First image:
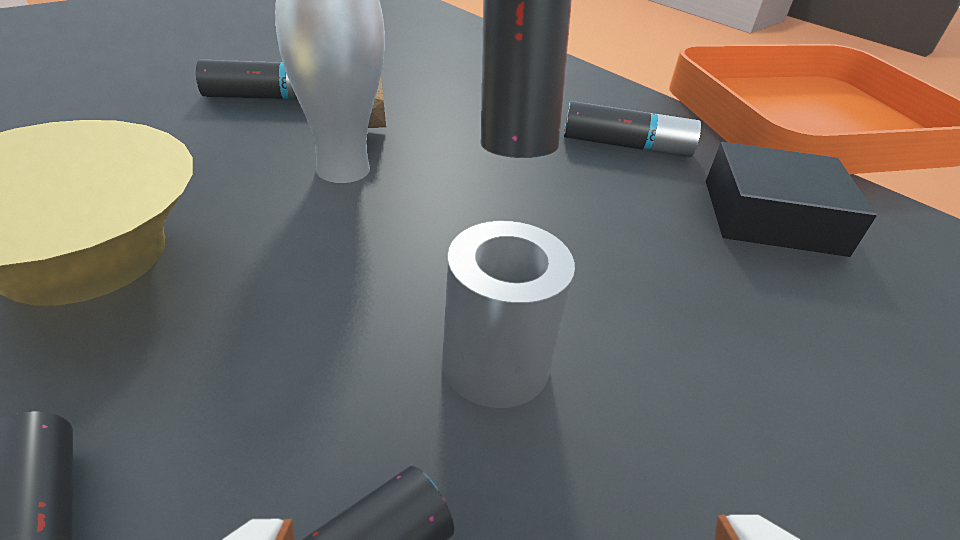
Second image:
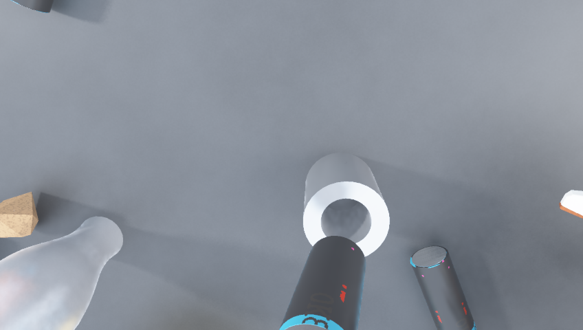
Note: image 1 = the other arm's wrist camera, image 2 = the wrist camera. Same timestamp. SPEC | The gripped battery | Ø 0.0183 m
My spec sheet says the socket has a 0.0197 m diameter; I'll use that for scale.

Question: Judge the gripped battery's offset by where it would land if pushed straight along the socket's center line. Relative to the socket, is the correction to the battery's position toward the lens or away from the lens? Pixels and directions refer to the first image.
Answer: Toward the lens
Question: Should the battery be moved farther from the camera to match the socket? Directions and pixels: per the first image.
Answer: No
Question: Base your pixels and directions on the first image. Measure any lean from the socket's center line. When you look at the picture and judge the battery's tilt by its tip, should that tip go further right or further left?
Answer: The tip should go further left.
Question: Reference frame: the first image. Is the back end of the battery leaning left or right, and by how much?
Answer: Left, 5°
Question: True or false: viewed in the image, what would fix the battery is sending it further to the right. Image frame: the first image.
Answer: True
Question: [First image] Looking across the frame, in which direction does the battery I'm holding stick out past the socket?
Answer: To the left.
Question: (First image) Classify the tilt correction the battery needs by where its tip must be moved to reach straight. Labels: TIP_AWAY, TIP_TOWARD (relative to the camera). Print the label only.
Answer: TIP_AWAY
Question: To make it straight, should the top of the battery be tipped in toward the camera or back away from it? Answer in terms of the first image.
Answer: It should be tipped 9 degrees in toward the camera.
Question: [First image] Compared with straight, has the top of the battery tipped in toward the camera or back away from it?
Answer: It has tipped 9 degrees back away from the camera.
